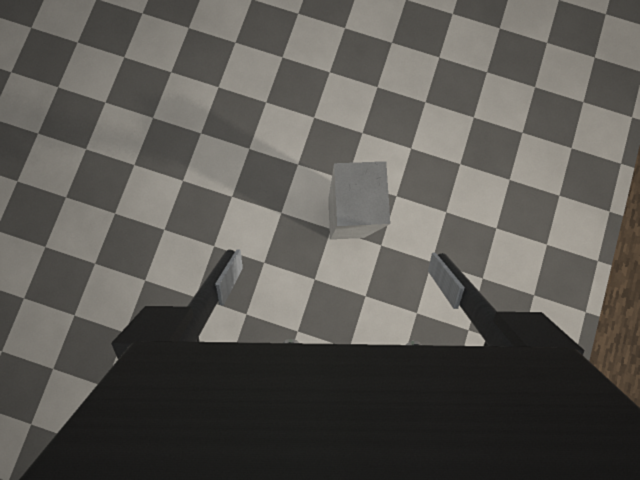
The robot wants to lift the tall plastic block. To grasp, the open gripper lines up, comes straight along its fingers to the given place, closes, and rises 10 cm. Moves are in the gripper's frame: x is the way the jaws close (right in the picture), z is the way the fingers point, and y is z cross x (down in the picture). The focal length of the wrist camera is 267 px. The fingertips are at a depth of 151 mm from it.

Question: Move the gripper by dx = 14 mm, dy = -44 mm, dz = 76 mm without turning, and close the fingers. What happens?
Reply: It's held firmly, and lifts cleanly.

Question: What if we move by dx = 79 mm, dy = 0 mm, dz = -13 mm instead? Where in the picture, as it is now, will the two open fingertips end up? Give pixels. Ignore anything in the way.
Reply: (387, 274) and (590, 277)

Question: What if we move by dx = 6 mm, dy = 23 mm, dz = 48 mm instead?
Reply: (269, 254) and (408, 256)

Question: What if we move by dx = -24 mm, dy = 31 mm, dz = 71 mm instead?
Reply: (240, 249) and (364, 251)

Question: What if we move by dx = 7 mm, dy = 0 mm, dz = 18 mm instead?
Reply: (260, 244) and (429, 247)

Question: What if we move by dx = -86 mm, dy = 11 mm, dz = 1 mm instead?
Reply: (96, 272) and (278, 275)

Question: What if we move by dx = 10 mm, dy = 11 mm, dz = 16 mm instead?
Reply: (265, 261) and (432, 264)

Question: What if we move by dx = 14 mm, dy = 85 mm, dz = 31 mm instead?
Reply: (280, 332) and (412, 334)

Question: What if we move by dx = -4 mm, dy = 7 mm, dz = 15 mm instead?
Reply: (243, 257) and (412, 260)
